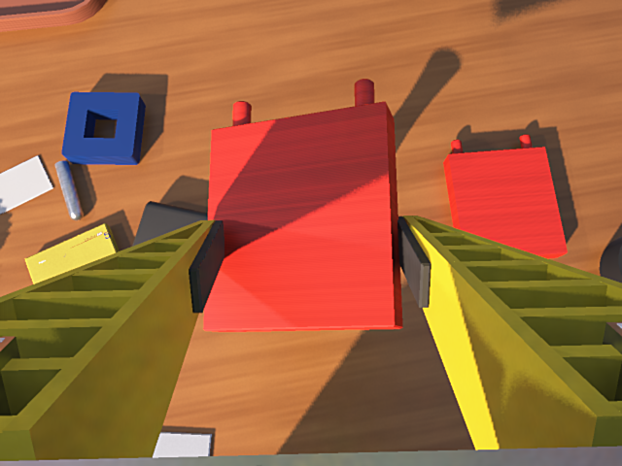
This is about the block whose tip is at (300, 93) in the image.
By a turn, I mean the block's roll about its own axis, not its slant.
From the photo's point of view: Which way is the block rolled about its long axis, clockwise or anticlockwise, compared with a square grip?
anticlockwise
